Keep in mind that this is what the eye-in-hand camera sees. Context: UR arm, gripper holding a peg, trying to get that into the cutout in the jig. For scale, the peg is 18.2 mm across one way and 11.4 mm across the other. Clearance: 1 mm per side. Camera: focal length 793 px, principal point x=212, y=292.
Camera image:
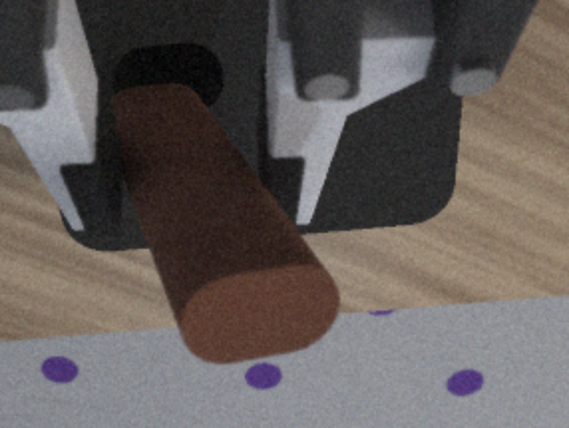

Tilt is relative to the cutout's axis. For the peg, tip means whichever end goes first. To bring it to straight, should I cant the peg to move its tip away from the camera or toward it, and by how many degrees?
Tip toward the camera, 9°
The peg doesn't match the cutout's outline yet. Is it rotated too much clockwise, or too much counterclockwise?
It's rotated too much clockwise.
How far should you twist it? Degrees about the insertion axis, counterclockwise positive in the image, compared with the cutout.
+4
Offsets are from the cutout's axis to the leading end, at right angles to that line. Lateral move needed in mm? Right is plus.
1.8 mm
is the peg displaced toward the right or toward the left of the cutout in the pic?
toward the left
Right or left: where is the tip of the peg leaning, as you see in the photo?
left
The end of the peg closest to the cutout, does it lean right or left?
It leans left.
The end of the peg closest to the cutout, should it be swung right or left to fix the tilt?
It should be swung right.
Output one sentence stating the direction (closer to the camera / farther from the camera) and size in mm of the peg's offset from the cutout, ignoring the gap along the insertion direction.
The peg is 6.0 mm farther from the camera.
